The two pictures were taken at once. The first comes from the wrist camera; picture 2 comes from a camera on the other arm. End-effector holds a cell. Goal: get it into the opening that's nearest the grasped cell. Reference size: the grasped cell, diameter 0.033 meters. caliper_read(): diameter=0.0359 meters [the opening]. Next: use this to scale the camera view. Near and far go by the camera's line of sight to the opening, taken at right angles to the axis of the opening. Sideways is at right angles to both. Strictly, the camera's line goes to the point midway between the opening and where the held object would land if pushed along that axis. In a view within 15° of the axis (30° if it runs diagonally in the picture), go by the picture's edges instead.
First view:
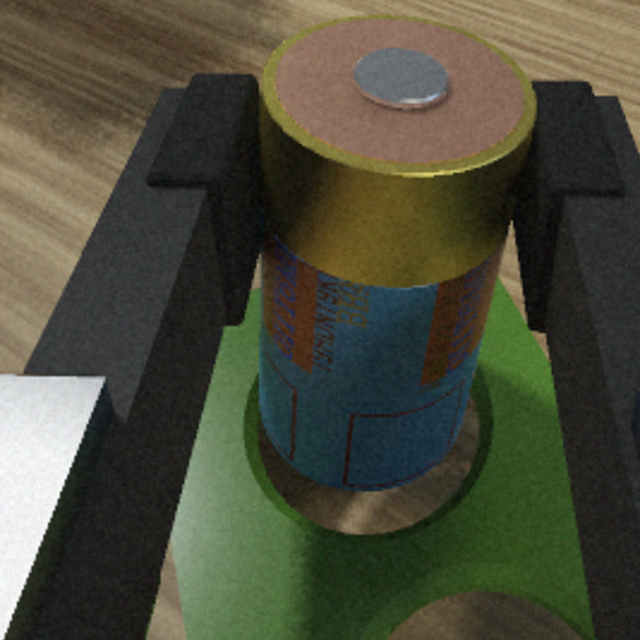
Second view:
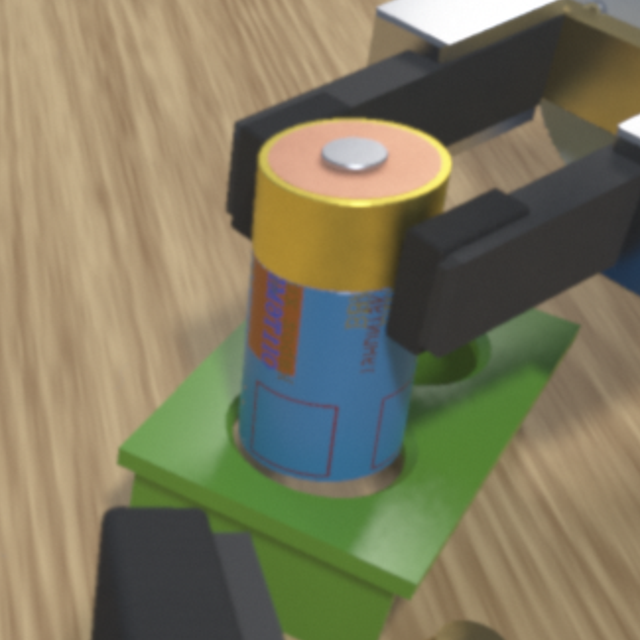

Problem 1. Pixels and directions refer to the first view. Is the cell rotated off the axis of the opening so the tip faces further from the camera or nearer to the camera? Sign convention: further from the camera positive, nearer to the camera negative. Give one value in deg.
-4
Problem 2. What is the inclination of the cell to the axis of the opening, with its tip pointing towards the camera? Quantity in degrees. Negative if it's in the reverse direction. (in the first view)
4
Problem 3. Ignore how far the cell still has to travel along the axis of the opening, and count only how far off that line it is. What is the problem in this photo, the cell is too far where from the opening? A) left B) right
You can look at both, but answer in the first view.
A
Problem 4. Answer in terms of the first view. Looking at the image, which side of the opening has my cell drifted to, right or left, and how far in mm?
Left, 0.9 mm
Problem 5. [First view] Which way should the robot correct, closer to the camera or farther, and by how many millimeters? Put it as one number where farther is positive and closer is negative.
-2.1 mm
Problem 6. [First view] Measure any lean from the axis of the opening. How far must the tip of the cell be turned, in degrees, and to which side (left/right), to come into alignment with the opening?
5 degrees, right
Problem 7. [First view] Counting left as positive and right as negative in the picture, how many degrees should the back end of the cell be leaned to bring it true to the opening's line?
5°
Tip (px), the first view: (363, 392)
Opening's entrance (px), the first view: (369, 410)
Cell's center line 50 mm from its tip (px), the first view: (392, 153)
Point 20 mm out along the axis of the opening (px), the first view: (367, 337)
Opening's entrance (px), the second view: (320, 433)
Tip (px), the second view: (319, 432)
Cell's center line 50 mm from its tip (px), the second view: (346, 214)
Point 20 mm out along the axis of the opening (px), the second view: (342, 355)
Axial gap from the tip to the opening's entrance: 1.8 mm
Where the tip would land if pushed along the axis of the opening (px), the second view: (317, 439)
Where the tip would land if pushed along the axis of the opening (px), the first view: (363, 398)
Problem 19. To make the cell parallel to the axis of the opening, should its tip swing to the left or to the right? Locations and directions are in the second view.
Left
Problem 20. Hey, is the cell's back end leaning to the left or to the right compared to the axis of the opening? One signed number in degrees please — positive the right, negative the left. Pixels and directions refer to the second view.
-7
